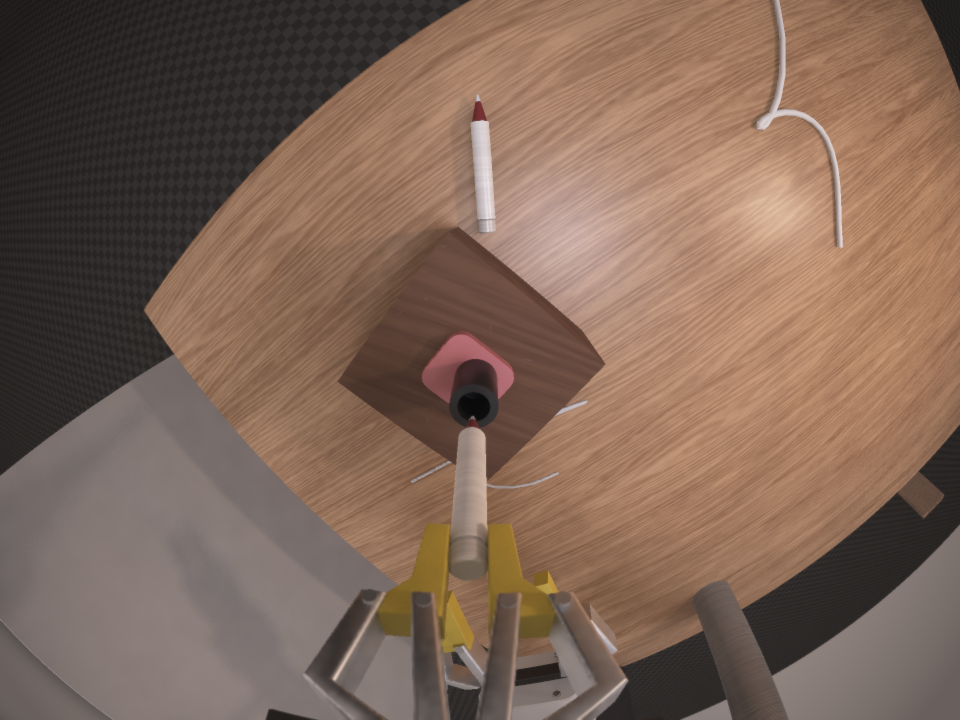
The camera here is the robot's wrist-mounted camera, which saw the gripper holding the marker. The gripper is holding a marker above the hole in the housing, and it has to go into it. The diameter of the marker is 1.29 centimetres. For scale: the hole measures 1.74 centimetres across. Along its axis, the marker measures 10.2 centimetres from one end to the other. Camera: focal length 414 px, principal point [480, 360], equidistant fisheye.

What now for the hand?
Shift the marker 0.5 cm towards the camera. Then slide it straight in.
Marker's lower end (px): [472, 417]
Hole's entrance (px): [473, 407]
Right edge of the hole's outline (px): [490, 408]
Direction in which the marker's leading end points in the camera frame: [0.00, -0.36, 0.93]
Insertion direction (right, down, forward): [0.02, -0.36, 0.93]
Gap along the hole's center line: 0.2 cm
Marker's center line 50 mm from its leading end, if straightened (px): [468, 474]
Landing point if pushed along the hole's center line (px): [472, 415]
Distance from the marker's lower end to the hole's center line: 0.5 cm
